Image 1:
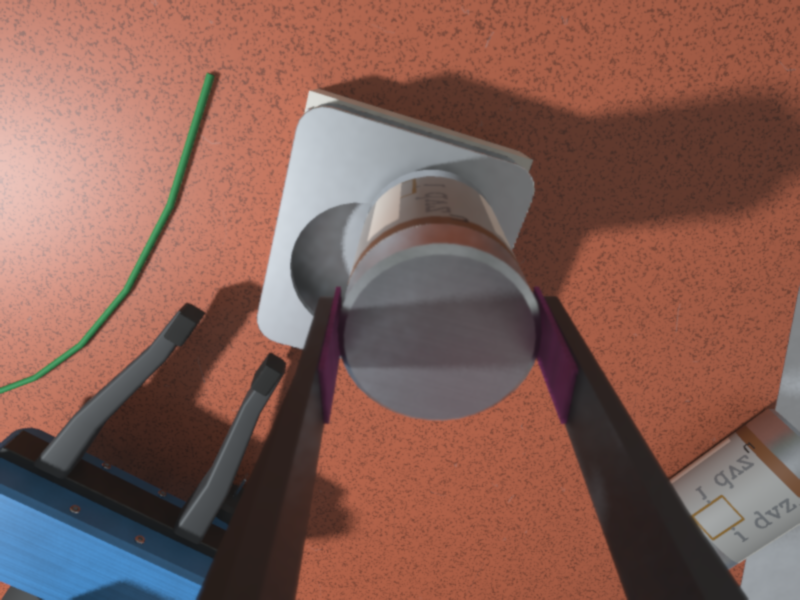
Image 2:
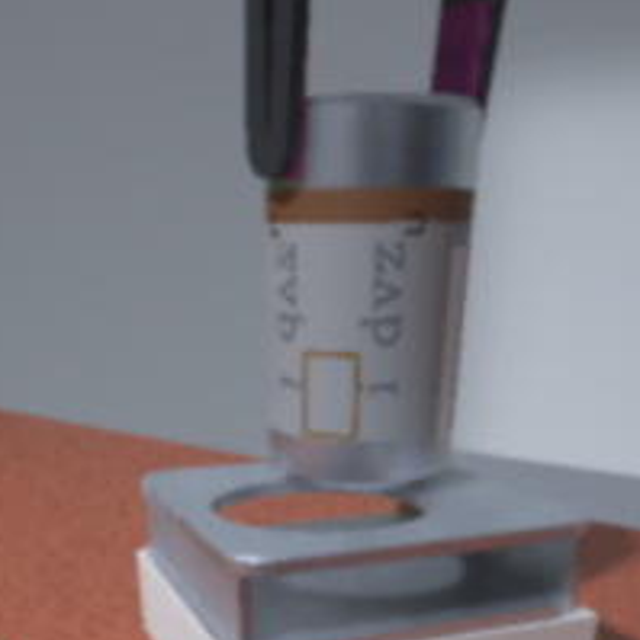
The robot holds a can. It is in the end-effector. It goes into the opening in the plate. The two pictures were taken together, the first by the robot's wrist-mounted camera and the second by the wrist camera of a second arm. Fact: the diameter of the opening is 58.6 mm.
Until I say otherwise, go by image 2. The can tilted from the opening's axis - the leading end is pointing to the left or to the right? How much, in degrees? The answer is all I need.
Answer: 0°
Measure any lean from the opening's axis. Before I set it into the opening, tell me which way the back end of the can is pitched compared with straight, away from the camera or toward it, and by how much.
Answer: Toward the camera by 3°
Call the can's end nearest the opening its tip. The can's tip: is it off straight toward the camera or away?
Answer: Away, by 3°.
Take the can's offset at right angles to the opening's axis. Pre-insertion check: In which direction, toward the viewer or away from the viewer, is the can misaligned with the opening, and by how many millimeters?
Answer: Away from the viewer, 31 mm
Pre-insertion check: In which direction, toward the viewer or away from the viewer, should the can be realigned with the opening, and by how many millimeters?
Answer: Toward the viewer, 31 mm
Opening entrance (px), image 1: (360, 272)
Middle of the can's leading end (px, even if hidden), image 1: (429, 234)
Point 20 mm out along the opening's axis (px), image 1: (357, 290)
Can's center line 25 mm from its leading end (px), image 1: (431, 257)
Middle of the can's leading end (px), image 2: (358, 466)
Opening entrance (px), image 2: (320, 502)
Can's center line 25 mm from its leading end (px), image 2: (362, 375)
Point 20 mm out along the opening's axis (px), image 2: (321, 422)
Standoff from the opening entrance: 3 mm
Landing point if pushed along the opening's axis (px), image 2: (358, 478)
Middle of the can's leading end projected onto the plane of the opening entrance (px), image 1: (429, 232)
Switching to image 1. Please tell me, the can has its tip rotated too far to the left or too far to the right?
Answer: Too far to the right.
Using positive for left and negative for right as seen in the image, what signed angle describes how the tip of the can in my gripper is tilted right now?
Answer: -2°
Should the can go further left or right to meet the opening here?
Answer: left
